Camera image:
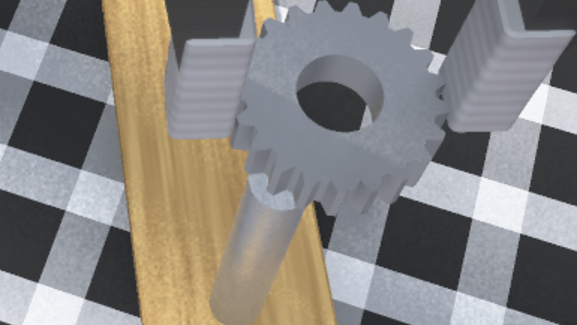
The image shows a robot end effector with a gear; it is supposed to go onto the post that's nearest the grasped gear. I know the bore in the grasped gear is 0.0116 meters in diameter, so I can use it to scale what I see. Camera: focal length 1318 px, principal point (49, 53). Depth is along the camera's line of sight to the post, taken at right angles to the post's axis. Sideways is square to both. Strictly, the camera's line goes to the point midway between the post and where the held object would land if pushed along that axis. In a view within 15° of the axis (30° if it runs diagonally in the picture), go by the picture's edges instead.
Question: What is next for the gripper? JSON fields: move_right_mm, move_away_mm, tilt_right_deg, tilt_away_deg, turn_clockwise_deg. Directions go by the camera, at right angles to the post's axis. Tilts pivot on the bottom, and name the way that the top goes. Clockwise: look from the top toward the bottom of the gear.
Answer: {"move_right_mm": -3.4, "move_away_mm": 6.8, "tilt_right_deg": 0, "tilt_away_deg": 0, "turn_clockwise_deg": 0}
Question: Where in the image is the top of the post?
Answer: (281, 179)
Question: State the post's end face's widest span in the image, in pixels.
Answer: 66 px
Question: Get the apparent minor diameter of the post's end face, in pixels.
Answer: 58 px
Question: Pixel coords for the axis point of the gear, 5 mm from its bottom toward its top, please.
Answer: (336, 101)
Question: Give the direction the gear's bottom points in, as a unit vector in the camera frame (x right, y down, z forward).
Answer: [0.00, 0.49, 0.87]
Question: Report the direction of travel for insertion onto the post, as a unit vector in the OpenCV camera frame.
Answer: [0.00, 0.49, 0.87]
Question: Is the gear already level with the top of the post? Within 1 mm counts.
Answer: no
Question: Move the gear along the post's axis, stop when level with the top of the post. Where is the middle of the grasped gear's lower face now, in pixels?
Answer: (286, 222)
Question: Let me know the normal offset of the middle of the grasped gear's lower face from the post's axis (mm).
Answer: 8 mm
